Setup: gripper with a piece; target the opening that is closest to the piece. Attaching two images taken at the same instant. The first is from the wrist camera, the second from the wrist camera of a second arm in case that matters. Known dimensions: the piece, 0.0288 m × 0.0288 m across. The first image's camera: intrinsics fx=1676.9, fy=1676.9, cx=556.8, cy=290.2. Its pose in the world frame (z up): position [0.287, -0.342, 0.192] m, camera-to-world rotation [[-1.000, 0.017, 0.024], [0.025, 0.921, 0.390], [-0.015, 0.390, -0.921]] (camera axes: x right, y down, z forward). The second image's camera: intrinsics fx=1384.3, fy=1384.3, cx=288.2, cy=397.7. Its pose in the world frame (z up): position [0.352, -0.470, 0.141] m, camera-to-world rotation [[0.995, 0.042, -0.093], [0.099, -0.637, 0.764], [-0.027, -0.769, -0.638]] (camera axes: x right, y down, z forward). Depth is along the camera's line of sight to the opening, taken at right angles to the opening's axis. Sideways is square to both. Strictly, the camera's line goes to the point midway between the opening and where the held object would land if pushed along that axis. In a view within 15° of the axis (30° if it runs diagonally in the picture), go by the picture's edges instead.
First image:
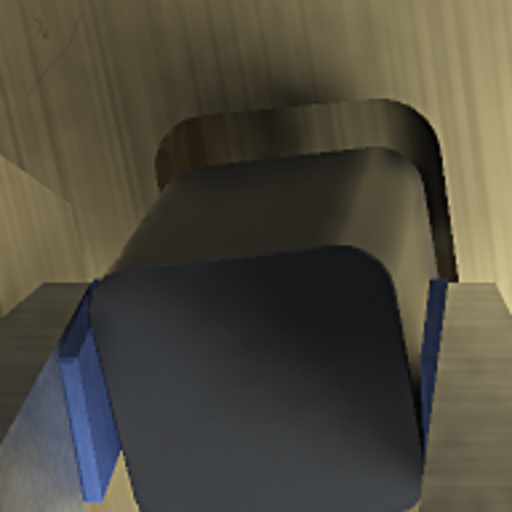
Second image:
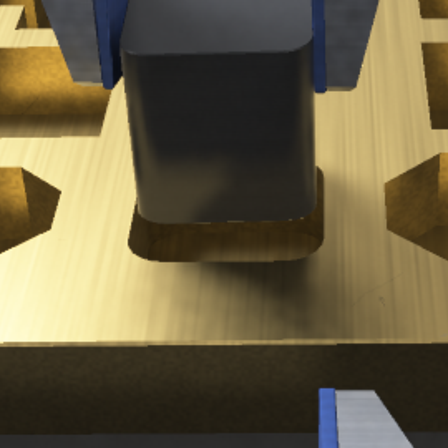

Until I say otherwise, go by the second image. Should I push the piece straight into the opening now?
No. Shift the piece 2.6 mm toward the camera. Then slide it straight in.
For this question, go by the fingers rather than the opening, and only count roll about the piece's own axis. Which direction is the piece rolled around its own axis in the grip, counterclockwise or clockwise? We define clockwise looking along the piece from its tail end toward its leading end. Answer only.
Counterclockwise
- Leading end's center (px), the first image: (307, 279)
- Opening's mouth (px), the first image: (311, 242)
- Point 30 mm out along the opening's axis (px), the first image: (264, 357)
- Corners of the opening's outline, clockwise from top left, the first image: (144, 120), (433, 93), (469, 358), (198, 382)
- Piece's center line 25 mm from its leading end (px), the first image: (268, 379)
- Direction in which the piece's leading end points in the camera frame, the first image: [0.02, -0.39, 0.92]
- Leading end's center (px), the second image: (229, 176)
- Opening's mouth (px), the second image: (228, 207)
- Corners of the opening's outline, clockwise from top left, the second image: (143, 160), (324, 158), (323, 260), (123, 262)
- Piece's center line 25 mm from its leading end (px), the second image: (220, 35)
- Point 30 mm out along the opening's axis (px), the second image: (218, 39)
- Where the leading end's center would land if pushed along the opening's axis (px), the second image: (230, 199)
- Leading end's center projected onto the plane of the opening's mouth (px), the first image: (313, 264)
